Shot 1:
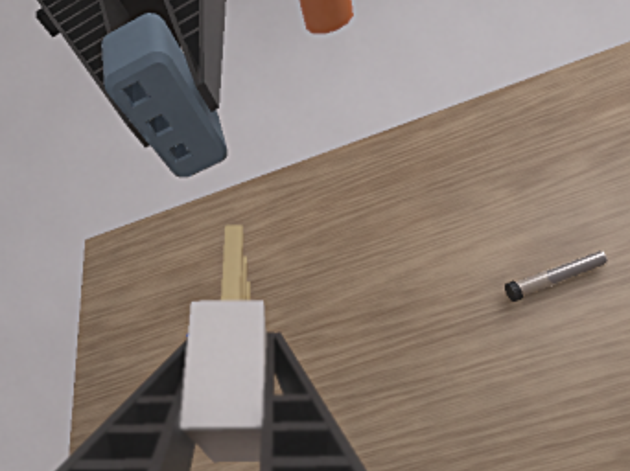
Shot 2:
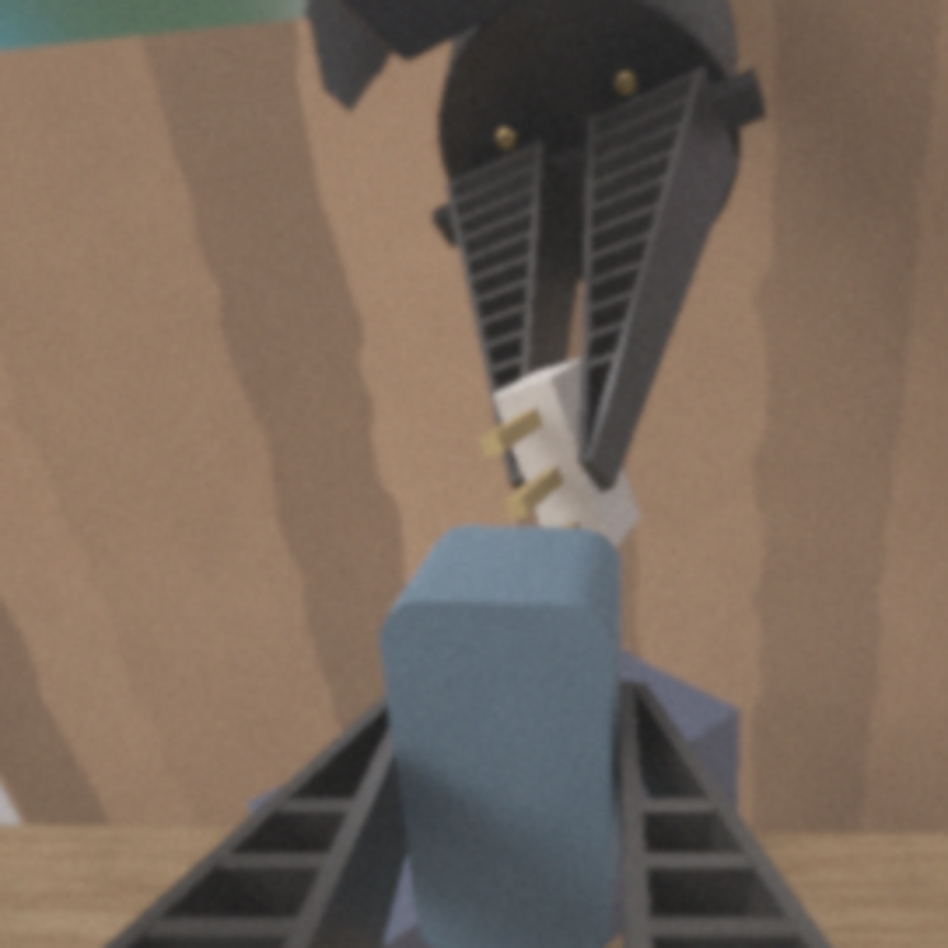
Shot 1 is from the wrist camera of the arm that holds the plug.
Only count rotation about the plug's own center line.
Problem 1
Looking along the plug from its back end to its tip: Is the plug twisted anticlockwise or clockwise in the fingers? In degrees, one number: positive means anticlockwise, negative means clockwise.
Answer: 0.0
